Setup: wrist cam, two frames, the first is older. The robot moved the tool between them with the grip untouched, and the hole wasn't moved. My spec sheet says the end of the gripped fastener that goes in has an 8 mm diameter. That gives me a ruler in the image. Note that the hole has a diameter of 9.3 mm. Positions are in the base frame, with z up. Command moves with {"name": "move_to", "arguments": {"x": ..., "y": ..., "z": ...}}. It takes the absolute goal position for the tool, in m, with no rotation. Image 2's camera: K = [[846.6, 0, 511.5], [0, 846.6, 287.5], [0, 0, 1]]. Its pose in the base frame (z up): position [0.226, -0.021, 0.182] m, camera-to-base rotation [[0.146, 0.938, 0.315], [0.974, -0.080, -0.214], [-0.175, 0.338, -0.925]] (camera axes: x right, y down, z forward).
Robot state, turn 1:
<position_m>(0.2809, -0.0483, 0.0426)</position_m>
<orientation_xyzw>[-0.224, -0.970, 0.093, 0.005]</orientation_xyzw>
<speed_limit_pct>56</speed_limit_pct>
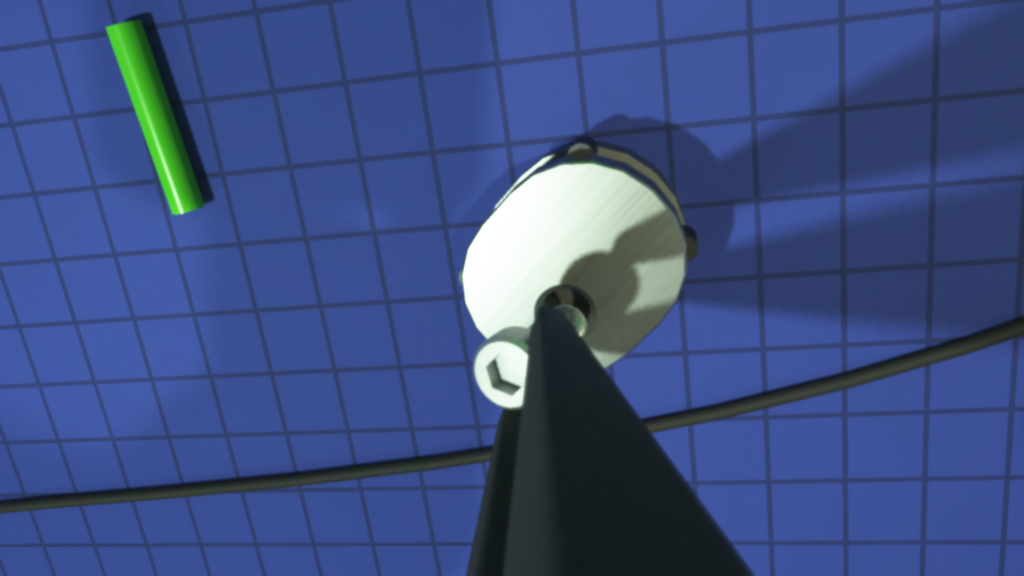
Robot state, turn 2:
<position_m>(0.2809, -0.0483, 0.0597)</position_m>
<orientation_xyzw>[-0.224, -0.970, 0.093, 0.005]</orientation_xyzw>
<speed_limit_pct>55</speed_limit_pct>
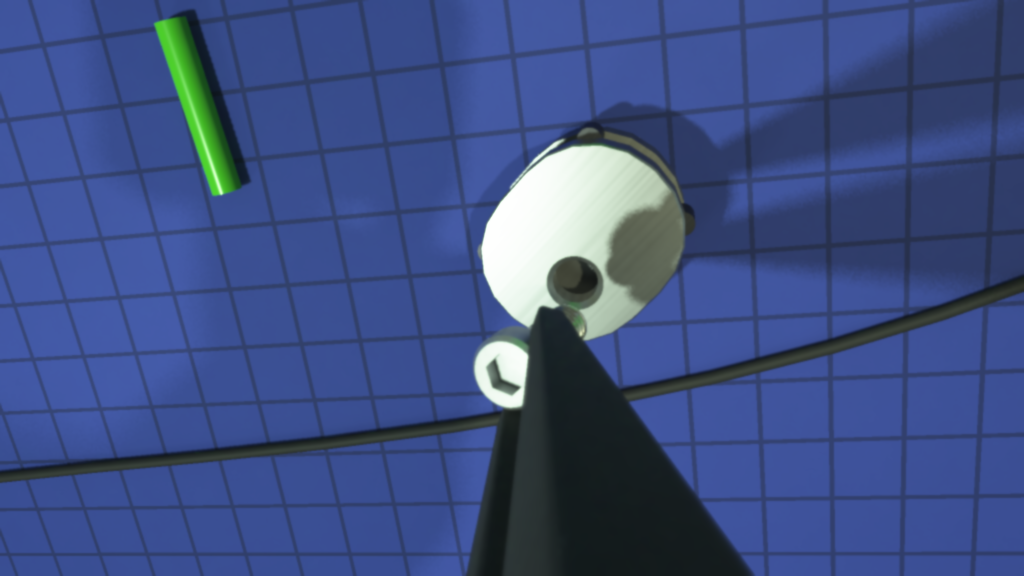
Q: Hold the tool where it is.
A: {"name": "move_to", "arguments": {"x": 0.2809, "y": -0.0483, "z": 0.0597}}

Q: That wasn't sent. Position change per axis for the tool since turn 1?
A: (0.0000, 0.0000, 0.0171)
